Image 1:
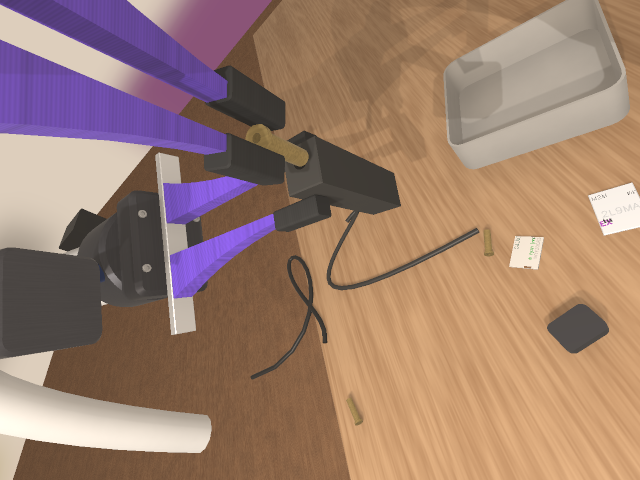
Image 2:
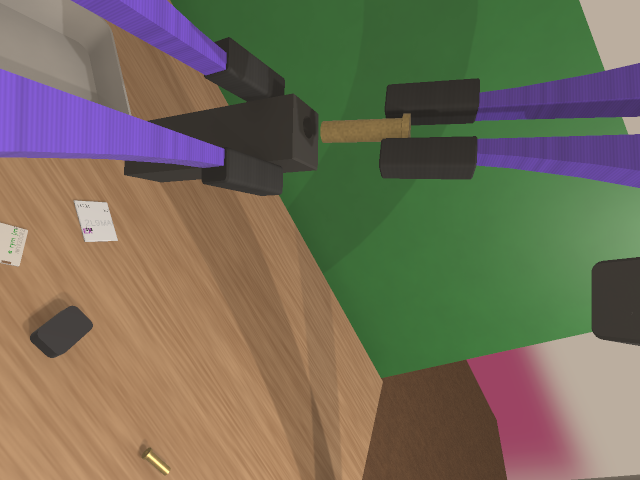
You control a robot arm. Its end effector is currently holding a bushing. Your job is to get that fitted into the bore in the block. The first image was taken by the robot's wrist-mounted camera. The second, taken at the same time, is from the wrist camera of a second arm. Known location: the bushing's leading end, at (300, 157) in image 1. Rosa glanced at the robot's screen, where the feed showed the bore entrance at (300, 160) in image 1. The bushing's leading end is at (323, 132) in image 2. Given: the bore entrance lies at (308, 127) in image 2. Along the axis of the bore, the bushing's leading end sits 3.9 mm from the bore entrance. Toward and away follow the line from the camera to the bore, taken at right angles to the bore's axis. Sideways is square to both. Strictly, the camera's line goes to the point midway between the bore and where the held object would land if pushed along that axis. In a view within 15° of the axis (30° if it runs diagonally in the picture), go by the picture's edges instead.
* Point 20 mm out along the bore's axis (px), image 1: (264, 148)
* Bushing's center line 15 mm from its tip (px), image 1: (278, 147)
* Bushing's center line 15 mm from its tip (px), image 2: (370, 130)
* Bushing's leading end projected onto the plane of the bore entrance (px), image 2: (312, 133)
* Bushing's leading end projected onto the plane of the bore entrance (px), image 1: (307, 160)
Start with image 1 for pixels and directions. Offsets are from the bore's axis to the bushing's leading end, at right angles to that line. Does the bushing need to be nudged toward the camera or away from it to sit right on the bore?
Away from it
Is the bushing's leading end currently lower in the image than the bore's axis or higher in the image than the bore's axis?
Higher
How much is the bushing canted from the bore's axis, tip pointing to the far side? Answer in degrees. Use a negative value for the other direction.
8
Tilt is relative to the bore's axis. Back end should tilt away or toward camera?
away
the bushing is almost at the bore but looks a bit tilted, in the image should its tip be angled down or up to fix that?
its tip should be angled up.
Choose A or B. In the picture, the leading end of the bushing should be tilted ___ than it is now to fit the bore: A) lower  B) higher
B
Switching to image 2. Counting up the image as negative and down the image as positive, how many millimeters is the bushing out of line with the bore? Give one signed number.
+2 mm
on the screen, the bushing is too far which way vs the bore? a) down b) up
a
